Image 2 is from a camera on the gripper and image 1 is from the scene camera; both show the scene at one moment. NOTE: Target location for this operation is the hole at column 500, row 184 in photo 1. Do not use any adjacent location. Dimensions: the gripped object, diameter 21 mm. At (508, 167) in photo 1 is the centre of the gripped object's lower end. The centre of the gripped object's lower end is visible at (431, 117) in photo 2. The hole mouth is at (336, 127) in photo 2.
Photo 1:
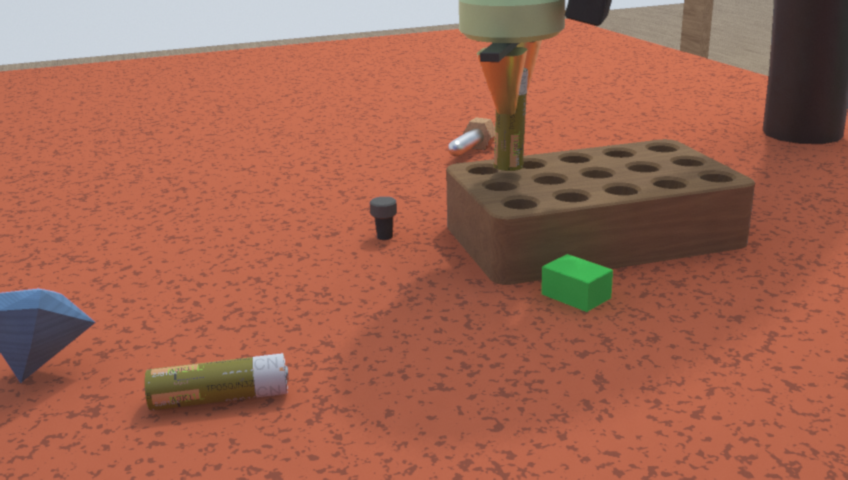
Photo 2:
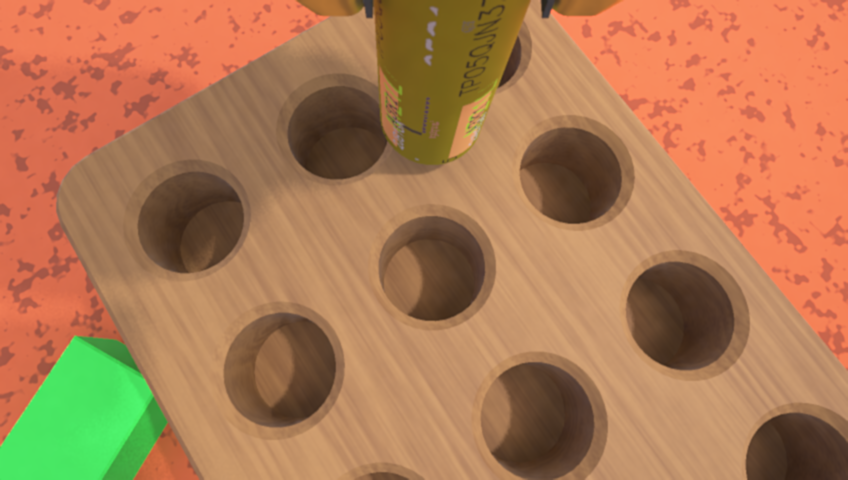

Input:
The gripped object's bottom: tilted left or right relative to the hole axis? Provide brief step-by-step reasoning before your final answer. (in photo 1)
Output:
Bottom at (508, 167)
30 mm back along its center line: (510, 126)
If it were straight, that would be at (508, 126)
The difference has a component of 1.5 px right
At about 1.43 px/mm, that's 1.5 / 1.43 = 1.0 mm
Its back end leans asin(1.0 / 30) = 2° that way, so its bottom points left
Answer: left

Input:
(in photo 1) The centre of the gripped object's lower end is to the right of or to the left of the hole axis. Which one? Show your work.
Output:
Bottom at (508, 167), hole at (500, 184)
Gap along the axis ≈ 6.3 mm
Pushed straight in, it lands at (508, 175)
Its miss has a component of 7.3 px right
Scale that way ≈ 1.42 px/mm
Offset = 7.3 / 1.42 = 5.1 mm
Answer: right

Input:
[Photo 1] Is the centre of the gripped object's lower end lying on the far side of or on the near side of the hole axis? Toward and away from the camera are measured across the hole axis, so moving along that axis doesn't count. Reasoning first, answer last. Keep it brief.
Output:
Photo 1: bottom at (508, 167), hole at (500, 184)
Photo 2: bottom at (431, 117), hole at (336, 127)
Let g be the gap along the axis, d the offset away from photo 1's camera, and s the offset to the right in photo 1
s ≈ 5.2 mm
In photo 1 it looks 12.5 mm out along the axis: 0.94 g + 0.34 d = 12.5
In photo 2 it looks 19.2 mm across the axis (right is positive): 1.0 d - 0.09 s = 19.2
Solving: g = 6.2 mm, d = 19.7 mm
Answer: far side

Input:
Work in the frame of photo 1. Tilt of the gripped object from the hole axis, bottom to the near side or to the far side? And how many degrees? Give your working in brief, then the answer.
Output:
If it were straight, the gripped object would be seen about 72° from end-on
It's seen about 73° from end-on
Its back end leans 73 - 72 = 1° to the far side, so its bottom points to the near side
Answer: near side, 1°
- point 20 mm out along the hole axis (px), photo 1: (500, 157)
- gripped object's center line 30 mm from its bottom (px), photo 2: (444, 34)
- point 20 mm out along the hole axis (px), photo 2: (321, 80)
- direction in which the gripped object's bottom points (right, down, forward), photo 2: [-0.05, 0.20, 0.98]
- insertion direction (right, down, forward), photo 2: [-0.01, 0.23, 0.97]
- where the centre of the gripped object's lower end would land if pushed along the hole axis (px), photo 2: (430, 130)

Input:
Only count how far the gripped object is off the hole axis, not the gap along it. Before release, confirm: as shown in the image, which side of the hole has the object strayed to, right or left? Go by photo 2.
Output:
Right
